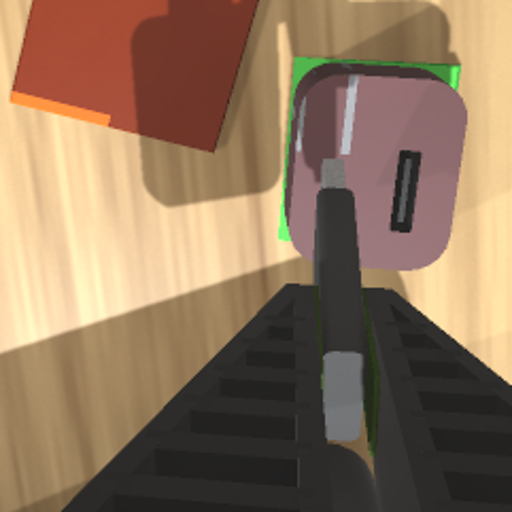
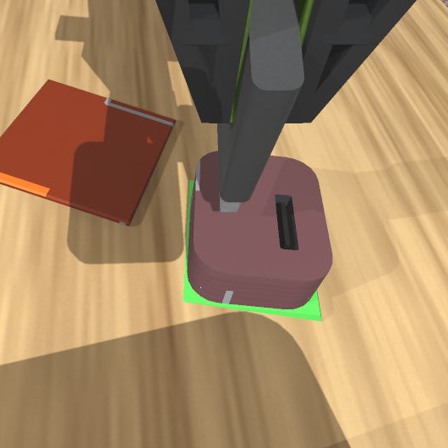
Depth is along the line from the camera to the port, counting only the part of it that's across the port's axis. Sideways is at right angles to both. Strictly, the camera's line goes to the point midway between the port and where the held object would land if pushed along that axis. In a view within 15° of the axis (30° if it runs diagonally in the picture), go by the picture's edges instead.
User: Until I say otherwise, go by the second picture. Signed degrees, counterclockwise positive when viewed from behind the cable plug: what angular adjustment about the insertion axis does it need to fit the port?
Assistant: -5
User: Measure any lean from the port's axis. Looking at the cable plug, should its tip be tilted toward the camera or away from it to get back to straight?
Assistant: toward
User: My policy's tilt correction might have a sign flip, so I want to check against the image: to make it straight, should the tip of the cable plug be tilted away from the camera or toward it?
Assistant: The tip should be tilted toward the camera.
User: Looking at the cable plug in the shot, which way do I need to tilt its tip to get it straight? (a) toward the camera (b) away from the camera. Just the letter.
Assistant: a
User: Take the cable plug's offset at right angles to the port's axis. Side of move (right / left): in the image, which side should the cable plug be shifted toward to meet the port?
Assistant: Right
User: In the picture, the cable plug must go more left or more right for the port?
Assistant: More right
